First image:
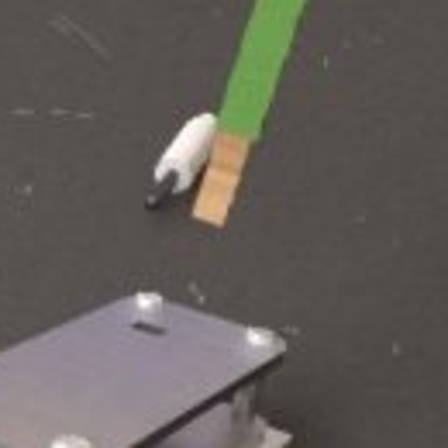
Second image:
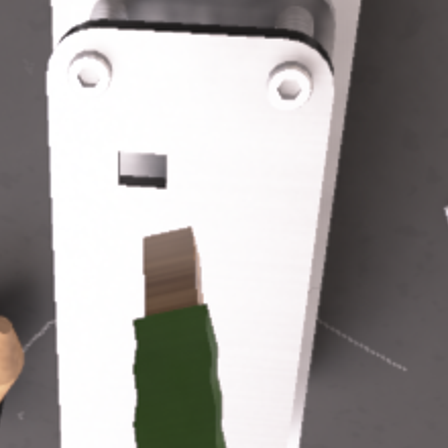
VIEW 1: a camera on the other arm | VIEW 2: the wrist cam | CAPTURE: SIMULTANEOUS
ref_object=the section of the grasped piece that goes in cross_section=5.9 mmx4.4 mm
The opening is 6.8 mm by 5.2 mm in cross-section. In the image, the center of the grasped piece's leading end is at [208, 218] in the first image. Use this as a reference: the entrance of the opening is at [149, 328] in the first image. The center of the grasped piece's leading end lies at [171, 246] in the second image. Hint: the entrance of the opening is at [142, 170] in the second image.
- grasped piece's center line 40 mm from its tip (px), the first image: [280, 3]
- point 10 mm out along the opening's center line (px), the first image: [158, 279]
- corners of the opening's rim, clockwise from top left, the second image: [117, 150], [168, 154], [167, 189], [117, 186]
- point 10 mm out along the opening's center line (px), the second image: [132, 210]
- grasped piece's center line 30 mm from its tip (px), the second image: [179, 412]
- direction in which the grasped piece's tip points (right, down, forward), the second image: [0.01, -0.70, 0.71]
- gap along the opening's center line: 23.1 mm
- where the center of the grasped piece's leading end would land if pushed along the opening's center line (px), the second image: [190, 148]
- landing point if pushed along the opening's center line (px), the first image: [185, 334]
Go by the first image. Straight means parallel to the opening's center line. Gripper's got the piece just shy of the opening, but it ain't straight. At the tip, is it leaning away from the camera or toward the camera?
Away
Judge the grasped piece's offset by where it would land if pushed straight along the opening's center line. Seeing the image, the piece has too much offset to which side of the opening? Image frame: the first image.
The right
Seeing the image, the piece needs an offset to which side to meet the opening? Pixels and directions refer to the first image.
The left
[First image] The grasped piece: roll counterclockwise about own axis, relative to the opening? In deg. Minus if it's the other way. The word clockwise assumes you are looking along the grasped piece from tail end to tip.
+15
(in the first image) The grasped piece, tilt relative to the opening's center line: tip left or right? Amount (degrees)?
left, 7°
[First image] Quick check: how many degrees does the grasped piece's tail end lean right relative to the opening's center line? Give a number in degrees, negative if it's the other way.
+7
